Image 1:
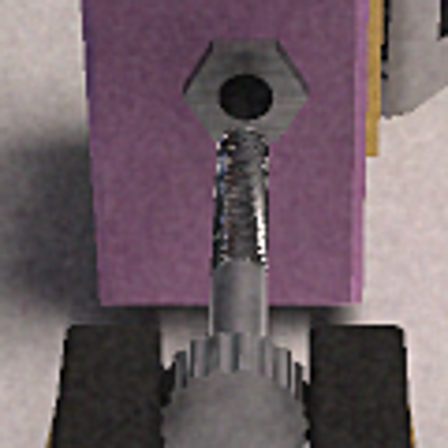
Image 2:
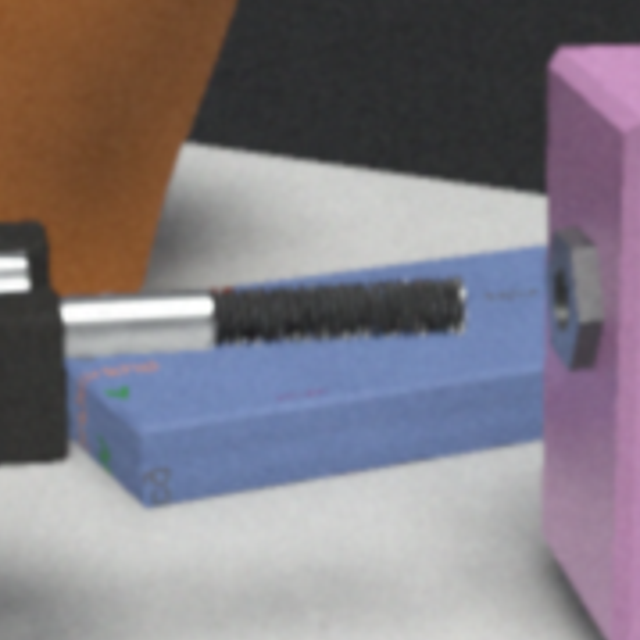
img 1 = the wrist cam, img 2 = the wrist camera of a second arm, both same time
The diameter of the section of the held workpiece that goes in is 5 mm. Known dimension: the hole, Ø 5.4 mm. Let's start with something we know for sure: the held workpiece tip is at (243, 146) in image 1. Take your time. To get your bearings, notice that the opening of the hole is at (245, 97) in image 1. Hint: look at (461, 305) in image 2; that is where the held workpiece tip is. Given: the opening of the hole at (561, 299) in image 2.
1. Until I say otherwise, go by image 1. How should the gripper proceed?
It's lined up and straight, so push it straight in.
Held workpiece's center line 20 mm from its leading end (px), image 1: (239, 278)
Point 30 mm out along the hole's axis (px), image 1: (238, 289)
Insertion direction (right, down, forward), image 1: [0.00, -0.59, 0.81]
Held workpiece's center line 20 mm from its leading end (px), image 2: (214, 318)
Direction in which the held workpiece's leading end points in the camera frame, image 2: [0.97, -0.05, 0.24]
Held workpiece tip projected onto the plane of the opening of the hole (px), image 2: (561, 299)
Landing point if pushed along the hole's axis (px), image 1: (245, 97)
